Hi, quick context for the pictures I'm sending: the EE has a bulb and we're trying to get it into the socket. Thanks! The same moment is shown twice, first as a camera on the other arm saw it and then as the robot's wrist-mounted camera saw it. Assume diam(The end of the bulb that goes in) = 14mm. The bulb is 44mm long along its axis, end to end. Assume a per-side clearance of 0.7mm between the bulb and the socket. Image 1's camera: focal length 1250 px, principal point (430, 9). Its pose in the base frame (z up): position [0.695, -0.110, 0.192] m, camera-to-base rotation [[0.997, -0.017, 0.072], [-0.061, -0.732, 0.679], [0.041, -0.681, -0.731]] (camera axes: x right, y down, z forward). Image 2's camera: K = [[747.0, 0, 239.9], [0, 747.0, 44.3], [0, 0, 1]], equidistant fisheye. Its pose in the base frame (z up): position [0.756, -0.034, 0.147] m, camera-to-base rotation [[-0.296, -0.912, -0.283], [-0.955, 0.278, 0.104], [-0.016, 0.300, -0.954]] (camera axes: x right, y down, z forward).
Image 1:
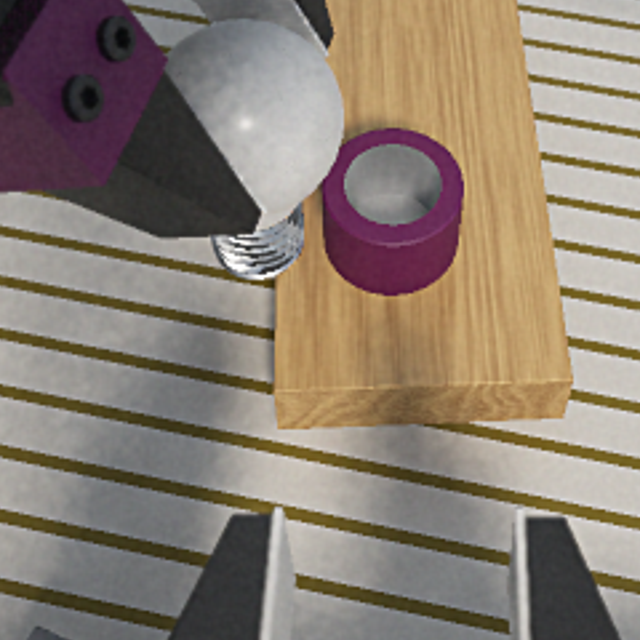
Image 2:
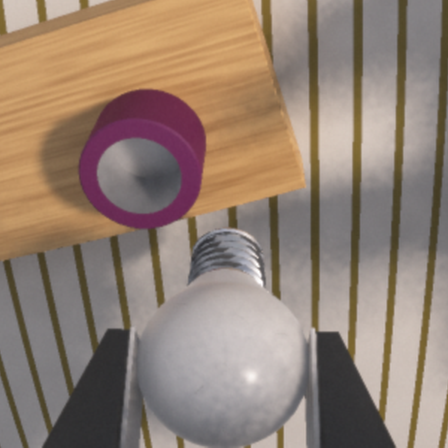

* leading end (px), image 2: (227, 256)
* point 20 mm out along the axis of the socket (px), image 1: (395, 104)
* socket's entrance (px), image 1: (392, 183)
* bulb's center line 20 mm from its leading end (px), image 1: (249, 164)
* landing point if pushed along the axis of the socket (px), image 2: (227, 256)
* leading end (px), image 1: (259, 242)
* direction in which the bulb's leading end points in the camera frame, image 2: [0.01, -0.31, 0.95]
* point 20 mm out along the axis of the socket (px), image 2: (121, 235)
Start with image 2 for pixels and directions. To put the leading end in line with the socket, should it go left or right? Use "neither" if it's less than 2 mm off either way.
left
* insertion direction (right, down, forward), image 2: [0.02, -0.30, 0.95]
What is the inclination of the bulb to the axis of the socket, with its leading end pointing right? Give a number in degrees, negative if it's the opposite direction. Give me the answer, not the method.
0
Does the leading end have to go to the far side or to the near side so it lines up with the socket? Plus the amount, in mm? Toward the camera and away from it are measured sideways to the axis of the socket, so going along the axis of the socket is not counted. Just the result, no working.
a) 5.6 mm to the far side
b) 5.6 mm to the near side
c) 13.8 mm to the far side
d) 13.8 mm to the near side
d
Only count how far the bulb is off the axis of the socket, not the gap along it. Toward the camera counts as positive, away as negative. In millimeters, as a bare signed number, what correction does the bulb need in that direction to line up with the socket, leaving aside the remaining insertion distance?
13.8
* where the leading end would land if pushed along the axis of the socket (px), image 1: (259, 242)
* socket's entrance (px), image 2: (139, 176)
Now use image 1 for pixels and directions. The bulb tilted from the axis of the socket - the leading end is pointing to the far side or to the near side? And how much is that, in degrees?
0°
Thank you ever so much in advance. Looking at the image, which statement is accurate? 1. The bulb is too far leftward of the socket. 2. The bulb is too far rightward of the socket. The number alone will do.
1
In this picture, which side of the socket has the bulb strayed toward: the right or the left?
It has strayed toward the left.
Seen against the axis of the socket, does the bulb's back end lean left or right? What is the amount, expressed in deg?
0°
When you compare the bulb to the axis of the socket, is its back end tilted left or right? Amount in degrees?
0°
